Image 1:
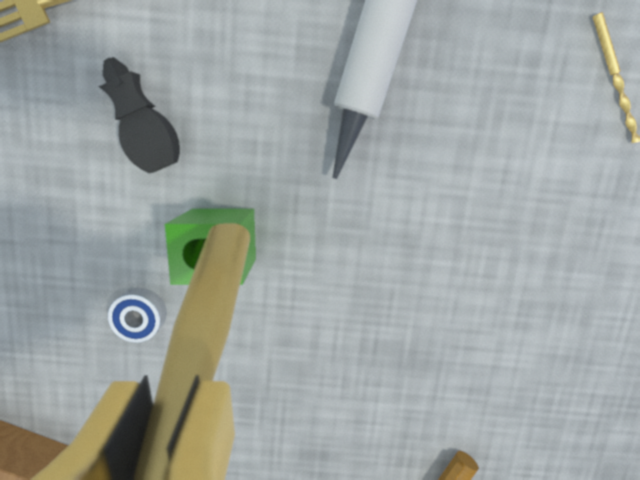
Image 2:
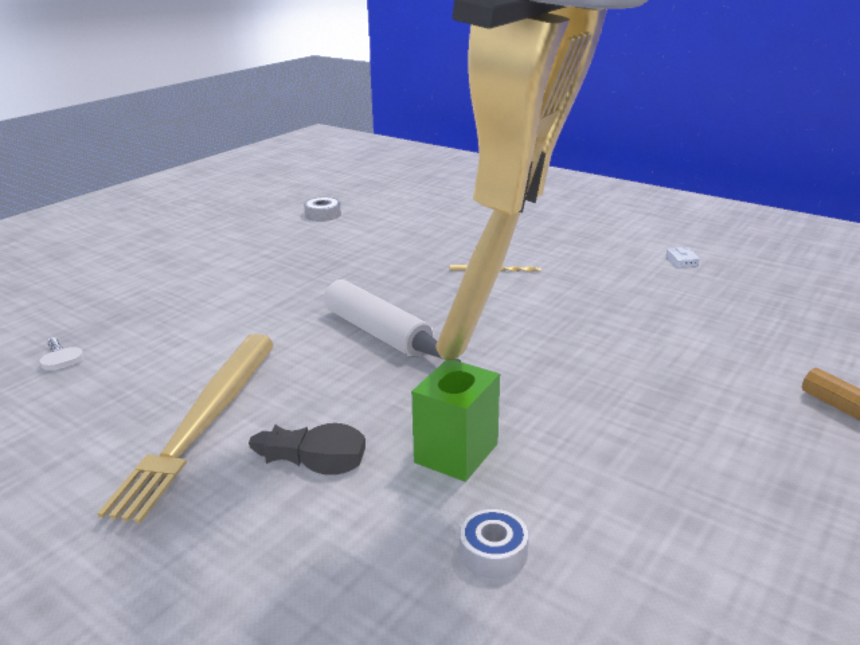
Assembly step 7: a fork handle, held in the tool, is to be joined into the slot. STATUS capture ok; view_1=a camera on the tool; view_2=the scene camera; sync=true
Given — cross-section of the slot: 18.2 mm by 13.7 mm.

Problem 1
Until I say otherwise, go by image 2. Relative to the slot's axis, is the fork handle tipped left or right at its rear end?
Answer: right
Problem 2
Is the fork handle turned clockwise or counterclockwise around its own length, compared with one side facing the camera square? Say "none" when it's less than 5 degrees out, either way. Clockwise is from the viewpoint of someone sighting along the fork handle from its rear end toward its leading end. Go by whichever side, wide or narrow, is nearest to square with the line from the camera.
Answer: clockwise
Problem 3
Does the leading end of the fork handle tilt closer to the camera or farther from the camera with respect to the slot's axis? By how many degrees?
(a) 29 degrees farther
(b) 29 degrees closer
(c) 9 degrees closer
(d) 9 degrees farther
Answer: d
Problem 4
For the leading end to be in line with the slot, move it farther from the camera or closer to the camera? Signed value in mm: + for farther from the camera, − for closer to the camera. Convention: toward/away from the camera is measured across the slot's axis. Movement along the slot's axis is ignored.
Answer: -16.2
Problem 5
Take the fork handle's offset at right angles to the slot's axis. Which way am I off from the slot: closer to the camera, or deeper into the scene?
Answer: Deeper into the scene.
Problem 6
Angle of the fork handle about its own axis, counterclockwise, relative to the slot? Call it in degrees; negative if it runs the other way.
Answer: 0
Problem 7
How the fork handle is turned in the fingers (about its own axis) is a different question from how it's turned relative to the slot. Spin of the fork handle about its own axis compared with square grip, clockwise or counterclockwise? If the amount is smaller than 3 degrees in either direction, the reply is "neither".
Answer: neither
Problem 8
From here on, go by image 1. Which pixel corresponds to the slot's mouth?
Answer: (204, 254)
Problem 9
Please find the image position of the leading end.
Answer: (231, 231)
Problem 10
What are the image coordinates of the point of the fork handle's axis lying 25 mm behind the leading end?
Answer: (219, 270)
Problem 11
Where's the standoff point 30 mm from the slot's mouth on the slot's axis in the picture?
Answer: (180, 279)
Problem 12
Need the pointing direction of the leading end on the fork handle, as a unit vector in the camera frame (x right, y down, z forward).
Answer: [-0.02, -0.56, 0.83]
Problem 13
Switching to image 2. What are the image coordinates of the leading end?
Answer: (448, 353)
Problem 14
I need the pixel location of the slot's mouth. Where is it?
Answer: (456, 382)
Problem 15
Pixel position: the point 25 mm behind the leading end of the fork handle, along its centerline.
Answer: (466, 310)
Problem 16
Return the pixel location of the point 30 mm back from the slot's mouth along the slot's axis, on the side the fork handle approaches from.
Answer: (456, 319)
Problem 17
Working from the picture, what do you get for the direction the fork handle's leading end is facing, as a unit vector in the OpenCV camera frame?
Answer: [-0.29, 0.75, 0.59]
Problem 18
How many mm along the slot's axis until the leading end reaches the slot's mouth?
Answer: 4.2 mm
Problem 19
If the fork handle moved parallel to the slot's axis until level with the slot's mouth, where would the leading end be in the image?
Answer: (448, 362)
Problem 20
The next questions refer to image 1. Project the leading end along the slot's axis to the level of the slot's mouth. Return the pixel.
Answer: (233, 228)
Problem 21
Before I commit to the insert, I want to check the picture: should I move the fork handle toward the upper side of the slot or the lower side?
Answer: Move it toward the lower side in the picture.
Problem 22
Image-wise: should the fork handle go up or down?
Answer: Down
